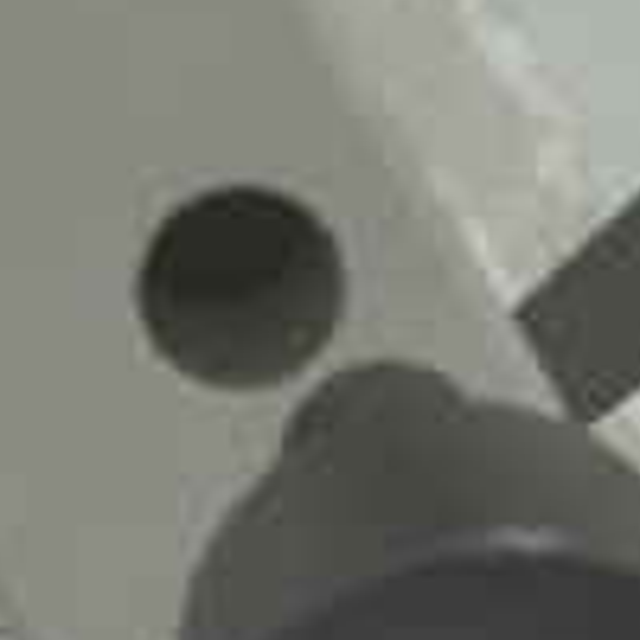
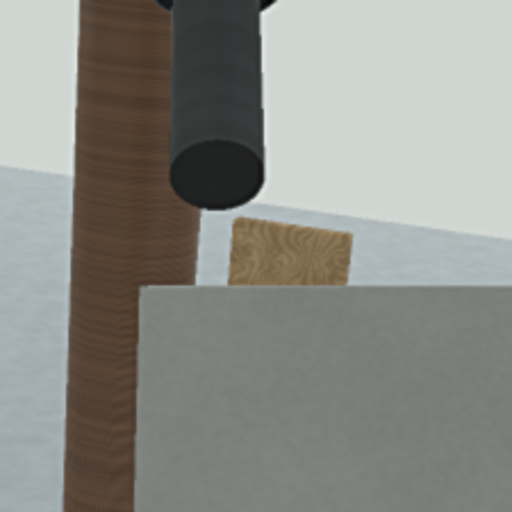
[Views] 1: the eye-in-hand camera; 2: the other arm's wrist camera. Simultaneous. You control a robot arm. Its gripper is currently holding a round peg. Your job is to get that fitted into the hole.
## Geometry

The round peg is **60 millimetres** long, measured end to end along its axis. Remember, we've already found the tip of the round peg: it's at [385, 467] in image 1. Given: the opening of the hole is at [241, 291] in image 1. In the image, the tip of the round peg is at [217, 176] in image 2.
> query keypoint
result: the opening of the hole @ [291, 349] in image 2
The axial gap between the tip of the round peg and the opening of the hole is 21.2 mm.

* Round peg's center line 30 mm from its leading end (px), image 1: [434, 623]
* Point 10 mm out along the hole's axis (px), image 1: [251, 323]
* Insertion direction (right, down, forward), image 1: [0.00, -0.28, 0.96]
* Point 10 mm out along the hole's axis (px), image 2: [287, 272]
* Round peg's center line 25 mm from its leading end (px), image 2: [216, 19]
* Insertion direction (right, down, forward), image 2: [0.00, 0.86, -0.50]
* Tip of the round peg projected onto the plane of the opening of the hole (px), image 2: [219, 334]
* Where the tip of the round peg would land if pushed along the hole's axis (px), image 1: [351, 386]
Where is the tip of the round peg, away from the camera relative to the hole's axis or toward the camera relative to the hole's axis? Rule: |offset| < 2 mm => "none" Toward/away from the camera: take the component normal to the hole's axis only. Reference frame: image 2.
Toward
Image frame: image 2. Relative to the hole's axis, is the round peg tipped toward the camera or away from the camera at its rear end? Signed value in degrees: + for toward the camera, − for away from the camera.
-1.2
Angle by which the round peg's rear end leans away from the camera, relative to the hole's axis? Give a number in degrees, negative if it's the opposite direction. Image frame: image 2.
1.2
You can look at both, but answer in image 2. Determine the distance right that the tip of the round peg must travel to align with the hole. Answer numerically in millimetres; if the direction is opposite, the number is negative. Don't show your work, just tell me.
7
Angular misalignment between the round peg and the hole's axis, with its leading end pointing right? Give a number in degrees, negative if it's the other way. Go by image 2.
-0.2
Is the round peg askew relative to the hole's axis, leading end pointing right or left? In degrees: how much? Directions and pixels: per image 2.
Left, 0.2 degrees
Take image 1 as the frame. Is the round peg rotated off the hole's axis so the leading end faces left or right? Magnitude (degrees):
Right, 1.1 degrees
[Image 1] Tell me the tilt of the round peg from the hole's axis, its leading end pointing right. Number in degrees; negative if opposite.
1.1
